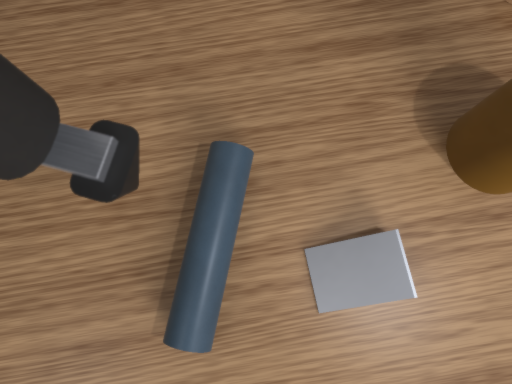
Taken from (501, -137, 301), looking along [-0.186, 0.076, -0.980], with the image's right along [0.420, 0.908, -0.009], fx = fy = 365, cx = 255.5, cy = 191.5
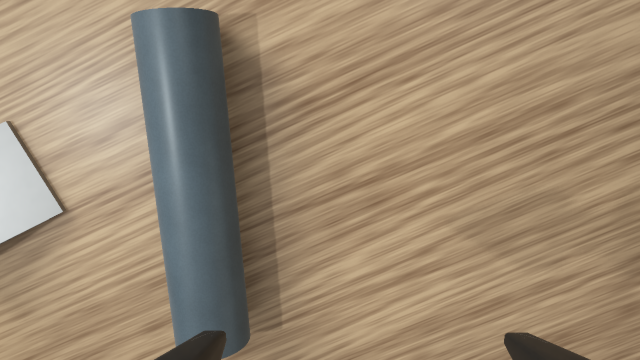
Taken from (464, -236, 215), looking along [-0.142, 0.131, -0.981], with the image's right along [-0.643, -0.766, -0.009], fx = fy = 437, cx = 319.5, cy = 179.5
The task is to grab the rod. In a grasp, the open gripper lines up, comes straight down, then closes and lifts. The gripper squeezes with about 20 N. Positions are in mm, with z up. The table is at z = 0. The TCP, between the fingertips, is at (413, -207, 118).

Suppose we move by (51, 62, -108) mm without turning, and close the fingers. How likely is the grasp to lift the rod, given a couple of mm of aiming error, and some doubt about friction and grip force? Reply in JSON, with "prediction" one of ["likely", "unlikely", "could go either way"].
{"prediction": "likely"}
